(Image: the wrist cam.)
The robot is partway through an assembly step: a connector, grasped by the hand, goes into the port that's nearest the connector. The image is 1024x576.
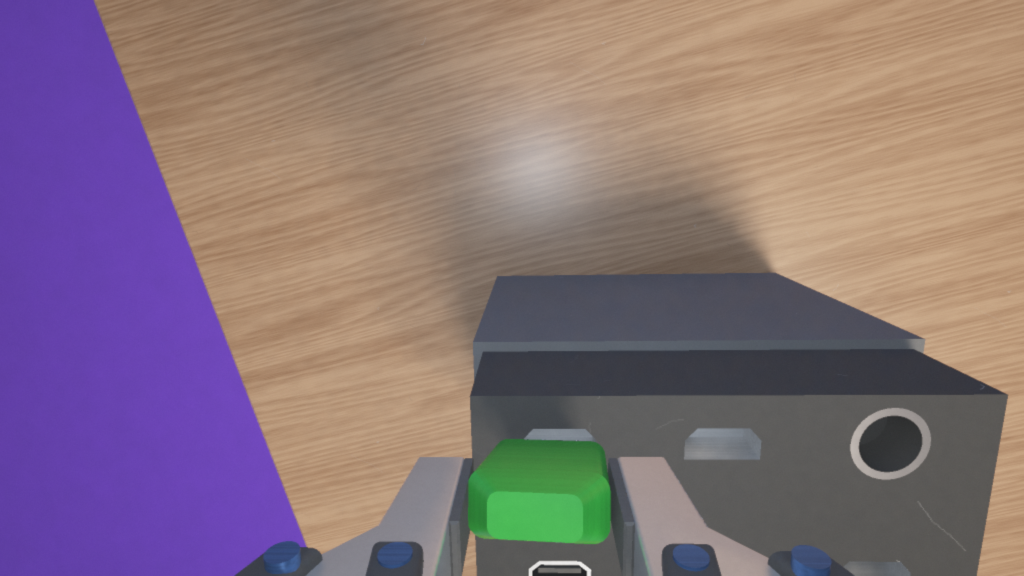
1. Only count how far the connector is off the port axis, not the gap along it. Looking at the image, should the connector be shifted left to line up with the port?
No
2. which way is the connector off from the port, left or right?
left
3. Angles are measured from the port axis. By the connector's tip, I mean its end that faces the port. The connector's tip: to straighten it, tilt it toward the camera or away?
Toward, by 17°.
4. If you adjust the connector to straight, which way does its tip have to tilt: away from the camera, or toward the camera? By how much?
Toward the camera, 17 degrees
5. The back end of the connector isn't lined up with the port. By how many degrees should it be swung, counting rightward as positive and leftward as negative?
+4°
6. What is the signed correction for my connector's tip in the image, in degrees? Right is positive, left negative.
-4°
